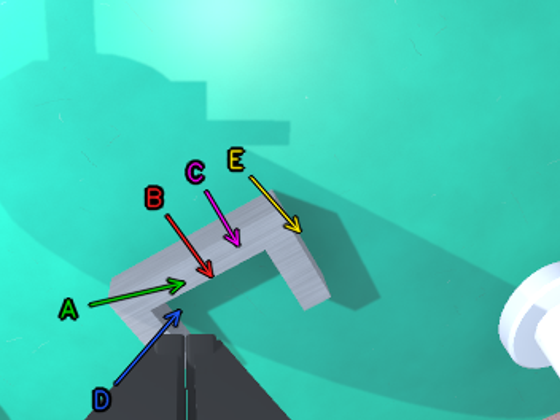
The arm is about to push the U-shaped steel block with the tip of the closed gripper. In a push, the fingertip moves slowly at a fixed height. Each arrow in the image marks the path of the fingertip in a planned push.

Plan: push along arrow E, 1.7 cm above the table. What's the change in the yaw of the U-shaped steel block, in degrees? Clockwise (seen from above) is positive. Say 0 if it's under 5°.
19
